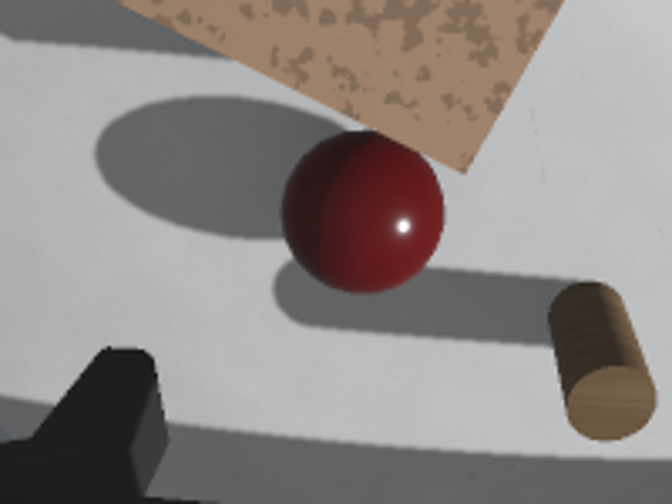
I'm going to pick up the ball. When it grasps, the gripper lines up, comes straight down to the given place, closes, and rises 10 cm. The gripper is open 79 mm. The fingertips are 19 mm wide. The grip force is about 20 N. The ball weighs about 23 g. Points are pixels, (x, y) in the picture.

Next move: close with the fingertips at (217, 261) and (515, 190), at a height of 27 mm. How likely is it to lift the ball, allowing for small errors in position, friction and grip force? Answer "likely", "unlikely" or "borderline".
borderline
